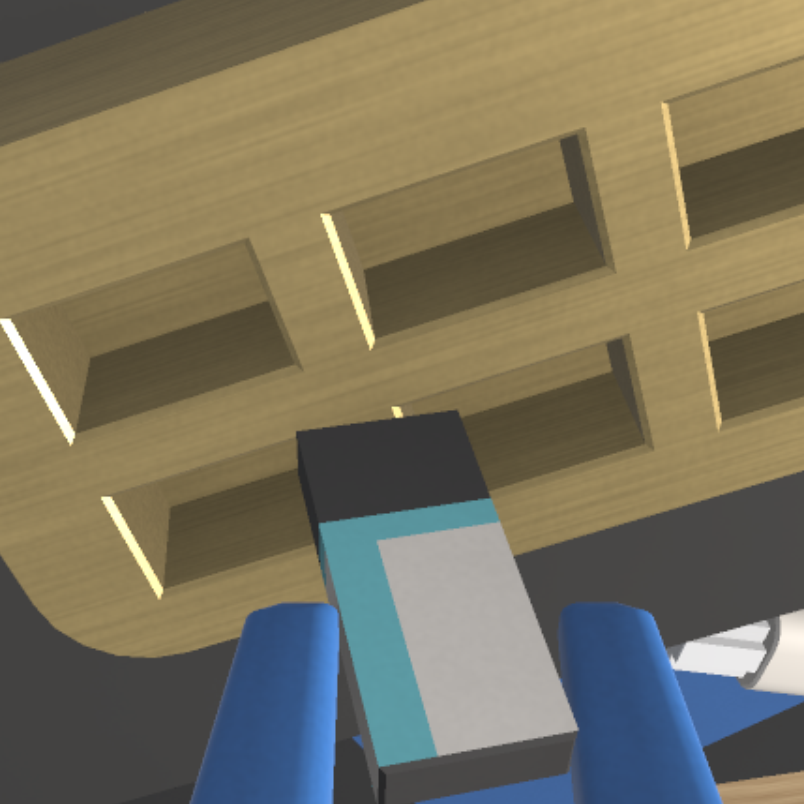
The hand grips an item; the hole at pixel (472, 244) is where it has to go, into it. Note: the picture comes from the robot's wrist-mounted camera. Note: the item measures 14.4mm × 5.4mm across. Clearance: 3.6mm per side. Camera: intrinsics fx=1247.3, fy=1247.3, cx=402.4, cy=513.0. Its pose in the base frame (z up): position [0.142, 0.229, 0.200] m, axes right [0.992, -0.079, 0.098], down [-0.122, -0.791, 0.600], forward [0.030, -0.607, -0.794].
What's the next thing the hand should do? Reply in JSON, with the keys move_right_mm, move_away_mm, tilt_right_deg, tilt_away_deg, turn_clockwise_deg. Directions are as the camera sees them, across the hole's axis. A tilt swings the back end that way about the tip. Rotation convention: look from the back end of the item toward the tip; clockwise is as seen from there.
{"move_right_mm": 12.0, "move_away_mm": -13.2, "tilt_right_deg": -5, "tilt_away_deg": -12, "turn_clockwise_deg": -17}
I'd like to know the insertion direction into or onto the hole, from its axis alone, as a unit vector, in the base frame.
[0.00, 0.00, -1.00]
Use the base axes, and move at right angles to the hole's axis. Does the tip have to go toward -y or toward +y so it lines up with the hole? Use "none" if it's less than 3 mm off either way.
+y
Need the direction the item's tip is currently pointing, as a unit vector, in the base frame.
[-0.11, 0.19, -0.98]
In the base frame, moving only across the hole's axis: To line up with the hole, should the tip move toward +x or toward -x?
+x
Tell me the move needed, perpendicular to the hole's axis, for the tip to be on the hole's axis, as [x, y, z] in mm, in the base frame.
[10.2, 14.6, 0.0]
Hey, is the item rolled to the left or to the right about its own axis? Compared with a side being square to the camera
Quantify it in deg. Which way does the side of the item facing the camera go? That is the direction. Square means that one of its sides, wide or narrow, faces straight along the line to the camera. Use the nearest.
right, 13°
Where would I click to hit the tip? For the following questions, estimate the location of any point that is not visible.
[376, 439]
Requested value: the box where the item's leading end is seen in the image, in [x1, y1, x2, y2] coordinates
[300, 410, 451, 467]
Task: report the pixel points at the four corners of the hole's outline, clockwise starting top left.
[330, 218], [579, 136], [608, 269], [375, 342]
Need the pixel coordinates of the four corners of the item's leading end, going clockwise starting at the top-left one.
[300, 430], [451, 410], [448, 447], [302, 467]
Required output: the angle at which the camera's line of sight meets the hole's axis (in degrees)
26°
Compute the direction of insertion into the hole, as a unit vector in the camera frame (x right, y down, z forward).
[-0.10, -0.60, 0.79]
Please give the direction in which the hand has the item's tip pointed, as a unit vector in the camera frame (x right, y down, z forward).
[-0.22, -0.72, 0.66]
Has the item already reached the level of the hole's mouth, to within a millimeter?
no
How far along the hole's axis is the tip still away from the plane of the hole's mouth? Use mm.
6 mm
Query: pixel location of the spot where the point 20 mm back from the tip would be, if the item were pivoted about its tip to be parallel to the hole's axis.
[397, 584]
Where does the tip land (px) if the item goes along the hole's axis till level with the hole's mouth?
[370, 401]
